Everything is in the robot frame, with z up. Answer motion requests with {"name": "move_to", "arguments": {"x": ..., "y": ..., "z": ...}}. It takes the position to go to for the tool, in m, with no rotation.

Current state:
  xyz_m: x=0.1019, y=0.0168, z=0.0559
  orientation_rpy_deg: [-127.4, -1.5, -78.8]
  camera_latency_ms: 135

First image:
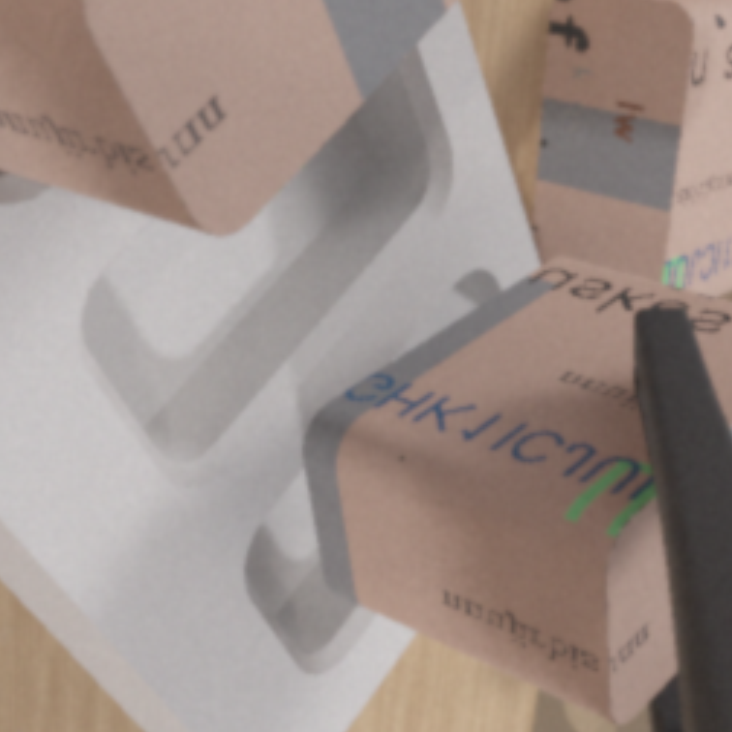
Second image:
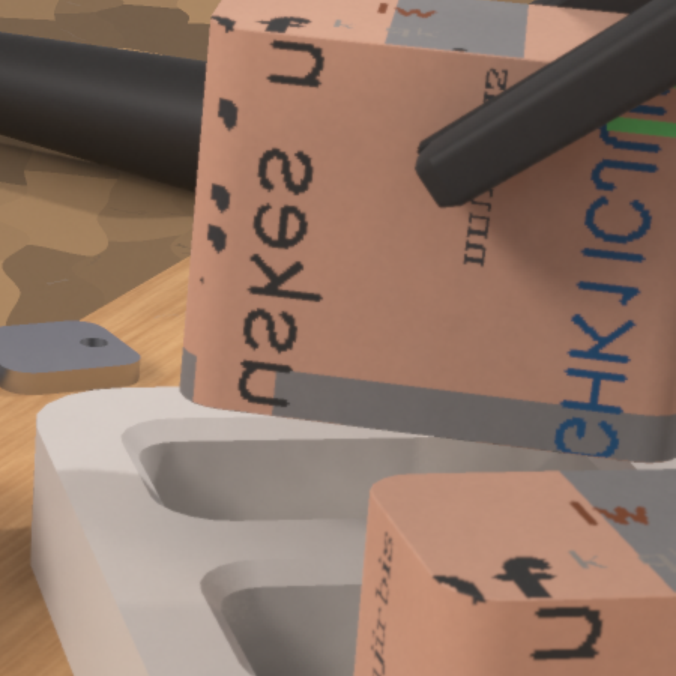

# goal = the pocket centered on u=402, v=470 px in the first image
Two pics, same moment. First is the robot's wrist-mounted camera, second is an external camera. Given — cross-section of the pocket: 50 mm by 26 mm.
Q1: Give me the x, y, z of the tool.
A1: x=0.1019, y=0.0168, z=0.0559
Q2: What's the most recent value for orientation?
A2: [-127.4, -1.5, -78.8]
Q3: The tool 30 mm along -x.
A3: {"name": "move_to", "arguments": {"x": 0.0719, "y": 0.0168, "z": 0.0559}}
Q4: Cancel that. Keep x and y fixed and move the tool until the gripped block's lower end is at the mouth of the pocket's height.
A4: {"name": "move_to", "arguments": {"x": 0.1019, "y": 0.0168, "z": 0.0424}}
